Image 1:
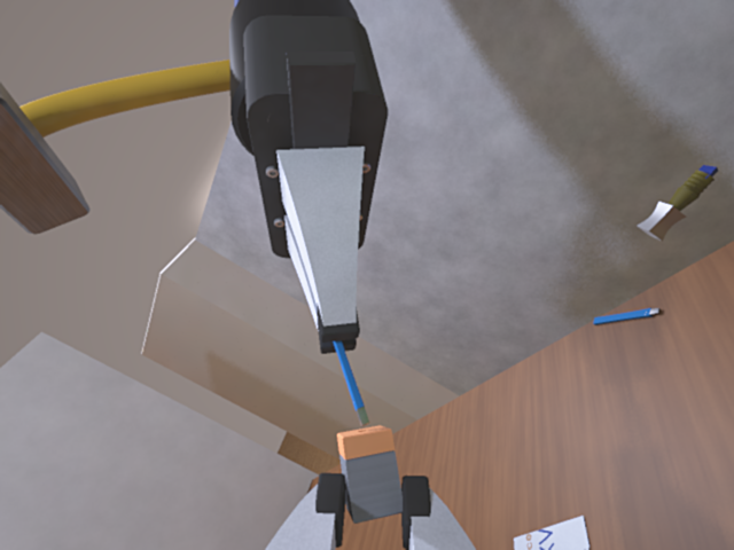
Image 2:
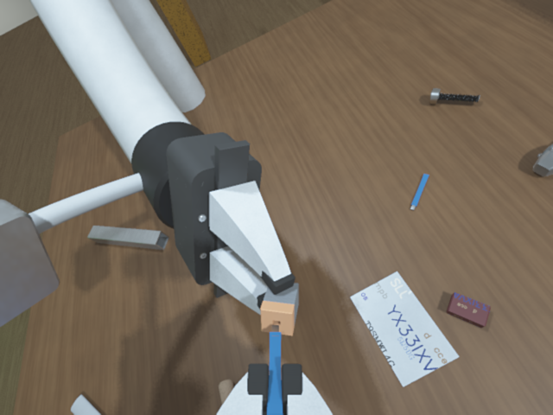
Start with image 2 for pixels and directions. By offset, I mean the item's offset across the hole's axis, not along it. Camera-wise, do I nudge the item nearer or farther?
nearer
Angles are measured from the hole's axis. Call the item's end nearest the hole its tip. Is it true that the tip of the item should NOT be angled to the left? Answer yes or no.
yes
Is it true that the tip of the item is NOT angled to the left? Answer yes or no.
no
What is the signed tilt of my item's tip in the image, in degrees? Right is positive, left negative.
-9°
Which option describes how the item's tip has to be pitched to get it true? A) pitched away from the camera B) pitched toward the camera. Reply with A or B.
B
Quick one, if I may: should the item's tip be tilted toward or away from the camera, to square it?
Toward
